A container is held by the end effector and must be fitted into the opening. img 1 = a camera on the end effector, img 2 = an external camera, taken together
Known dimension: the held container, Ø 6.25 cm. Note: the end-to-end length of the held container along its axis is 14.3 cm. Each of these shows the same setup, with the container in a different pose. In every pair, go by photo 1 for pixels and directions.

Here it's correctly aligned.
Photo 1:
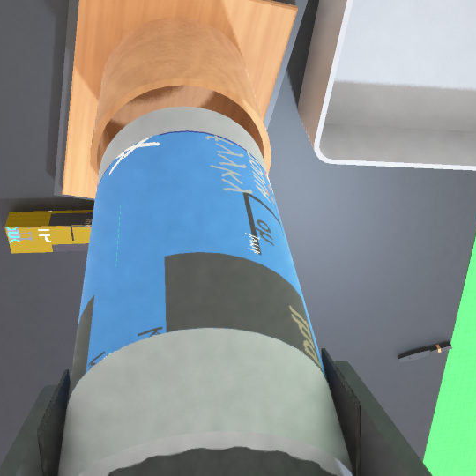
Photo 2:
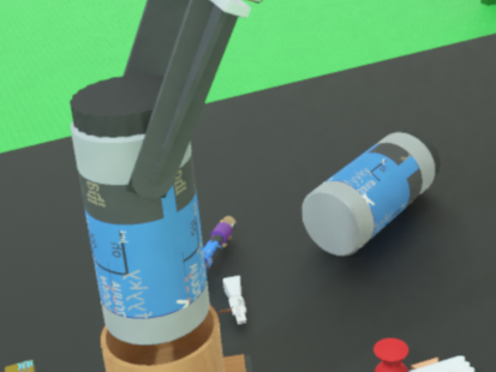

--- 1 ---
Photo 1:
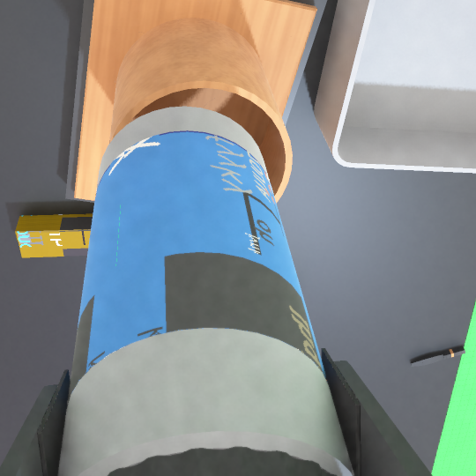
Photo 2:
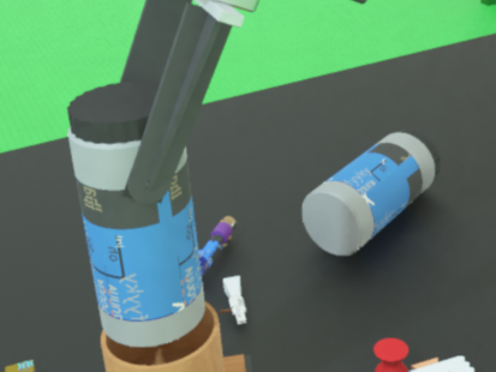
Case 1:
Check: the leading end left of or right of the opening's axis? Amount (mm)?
7.3 mm left

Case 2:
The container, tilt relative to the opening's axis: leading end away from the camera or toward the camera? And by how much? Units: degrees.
0°

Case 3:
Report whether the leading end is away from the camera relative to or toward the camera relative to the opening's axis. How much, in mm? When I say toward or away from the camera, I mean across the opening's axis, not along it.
1.1 mm away
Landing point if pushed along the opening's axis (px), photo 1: (182, 172)

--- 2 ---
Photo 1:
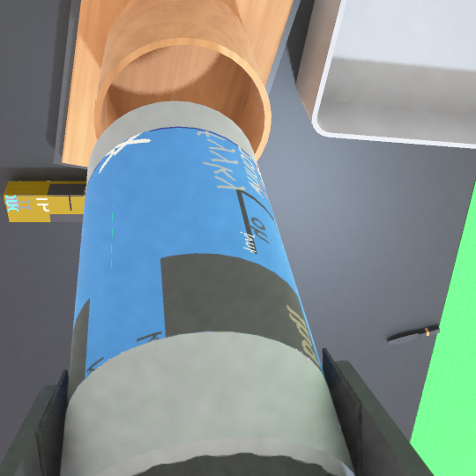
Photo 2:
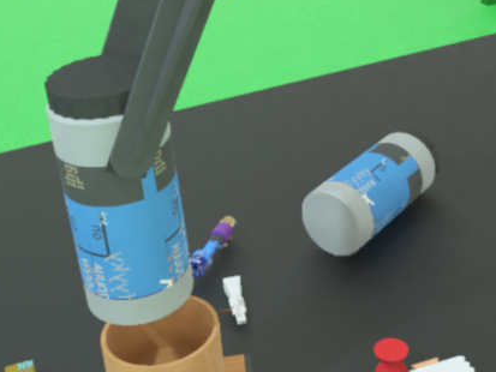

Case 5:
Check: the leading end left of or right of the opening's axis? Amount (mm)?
5.4 mm left

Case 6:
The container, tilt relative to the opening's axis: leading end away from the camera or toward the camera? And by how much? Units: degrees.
2° toward

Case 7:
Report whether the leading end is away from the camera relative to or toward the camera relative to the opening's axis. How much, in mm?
7.0 mm away
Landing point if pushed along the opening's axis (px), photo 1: (171, 141)
